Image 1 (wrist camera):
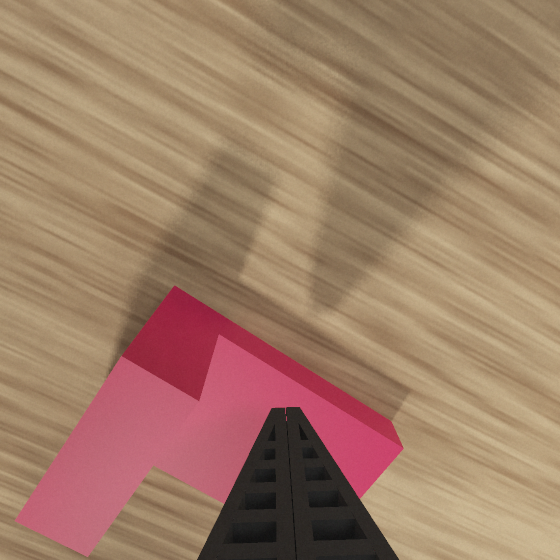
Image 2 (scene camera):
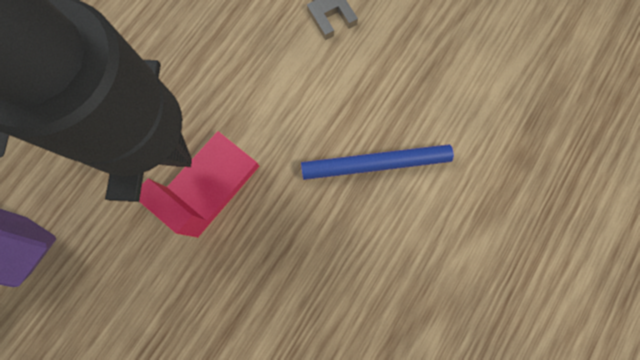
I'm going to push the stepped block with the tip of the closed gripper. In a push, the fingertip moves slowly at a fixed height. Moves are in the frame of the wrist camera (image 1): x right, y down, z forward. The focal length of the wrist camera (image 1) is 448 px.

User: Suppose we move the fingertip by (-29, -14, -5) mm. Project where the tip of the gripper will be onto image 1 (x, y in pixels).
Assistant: (173, 379)

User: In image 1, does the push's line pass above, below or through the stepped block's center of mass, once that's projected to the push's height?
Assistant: Above it

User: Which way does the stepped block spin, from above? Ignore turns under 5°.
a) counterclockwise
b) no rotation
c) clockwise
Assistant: a

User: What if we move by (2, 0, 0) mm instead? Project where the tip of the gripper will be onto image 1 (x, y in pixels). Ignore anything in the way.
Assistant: (292, 429)

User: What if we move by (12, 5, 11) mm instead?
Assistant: (326, 435)

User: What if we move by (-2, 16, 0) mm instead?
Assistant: (276, 490)

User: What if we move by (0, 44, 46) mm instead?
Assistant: (284, 505)
